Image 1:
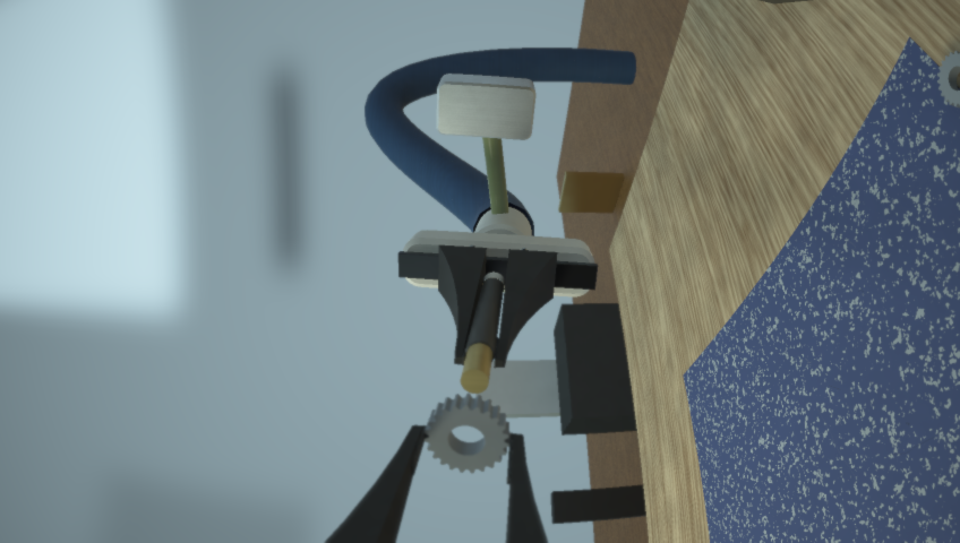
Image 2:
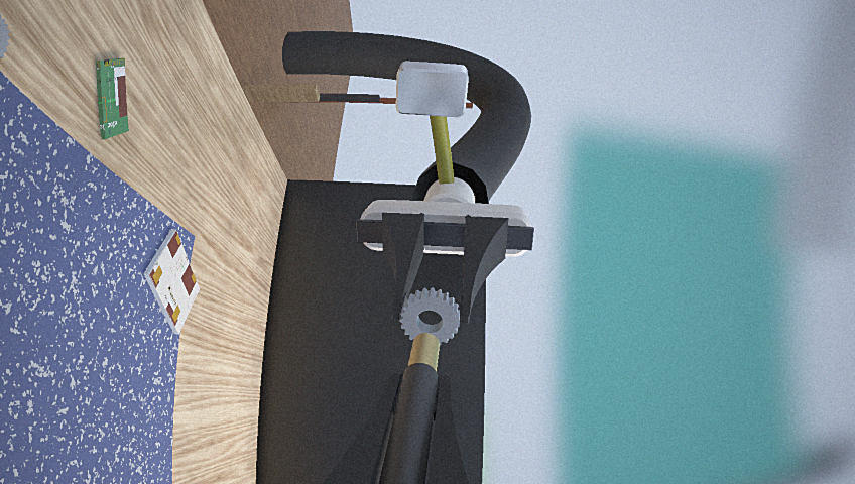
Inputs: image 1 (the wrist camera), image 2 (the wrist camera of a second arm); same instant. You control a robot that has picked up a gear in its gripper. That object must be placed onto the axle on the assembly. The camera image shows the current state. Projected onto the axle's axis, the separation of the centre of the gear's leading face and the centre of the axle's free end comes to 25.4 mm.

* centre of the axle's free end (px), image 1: [474, 381]
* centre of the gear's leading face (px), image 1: [468, 428]
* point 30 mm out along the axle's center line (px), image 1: [465, 427]
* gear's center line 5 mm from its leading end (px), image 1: [467, 436]
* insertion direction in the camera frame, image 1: [0.07, -0.31, 0.95]
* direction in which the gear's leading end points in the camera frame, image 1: [0.07, -0.29, 0.96]
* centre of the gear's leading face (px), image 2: [429, 321]
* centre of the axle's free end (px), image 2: [426, 344]
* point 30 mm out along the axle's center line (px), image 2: [432, 310]
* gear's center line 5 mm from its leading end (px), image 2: [430, 316]
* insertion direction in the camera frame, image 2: [-0.07, 0.33, -0.94]
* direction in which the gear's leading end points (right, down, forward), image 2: [-0.07, 0.34, -0.94]
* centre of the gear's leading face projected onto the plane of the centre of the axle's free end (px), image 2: [424, 351]
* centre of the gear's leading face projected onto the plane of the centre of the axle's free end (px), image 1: [476, 389]

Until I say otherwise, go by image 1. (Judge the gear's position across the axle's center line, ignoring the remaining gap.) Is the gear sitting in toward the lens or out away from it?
out
